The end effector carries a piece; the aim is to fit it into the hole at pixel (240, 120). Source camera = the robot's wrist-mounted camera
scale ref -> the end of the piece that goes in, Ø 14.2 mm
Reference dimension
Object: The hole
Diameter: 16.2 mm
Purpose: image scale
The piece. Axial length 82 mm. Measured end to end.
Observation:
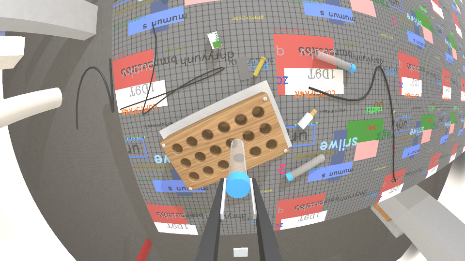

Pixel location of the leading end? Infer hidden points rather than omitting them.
[237, 144]
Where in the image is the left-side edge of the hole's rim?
[234, 120]
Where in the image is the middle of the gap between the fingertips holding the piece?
[237, 180]
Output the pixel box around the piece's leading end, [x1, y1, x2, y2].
[231, 138, 242, 149]
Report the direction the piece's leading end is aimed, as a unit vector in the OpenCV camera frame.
[0.02, -0.30, 0.95]
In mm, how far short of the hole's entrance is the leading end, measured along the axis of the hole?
Hard to tell when looking along the axis: about 26 to 50 mm. A look from the side would help.
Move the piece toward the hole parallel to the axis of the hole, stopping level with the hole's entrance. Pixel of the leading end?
[236, 133]
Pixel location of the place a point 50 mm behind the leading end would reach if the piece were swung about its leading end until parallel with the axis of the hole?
[238, 164]
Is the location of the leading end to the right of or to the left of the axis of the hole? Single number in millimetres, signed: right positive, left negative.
-5.5
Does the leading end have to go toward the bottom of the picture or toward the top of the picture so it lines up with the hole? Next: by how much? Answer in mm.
up, 17.9 mm
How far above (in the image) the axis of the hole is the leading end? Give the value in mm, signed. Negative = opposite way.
-17.9
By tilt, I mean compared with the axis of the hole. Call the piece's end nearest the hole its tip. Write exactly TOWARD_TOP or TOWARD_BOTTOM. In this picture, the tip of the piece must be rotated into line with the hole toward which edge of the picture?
TOWARD_BOTTOM
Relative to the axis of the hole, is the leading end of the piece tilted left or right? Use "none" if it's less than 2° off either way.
none
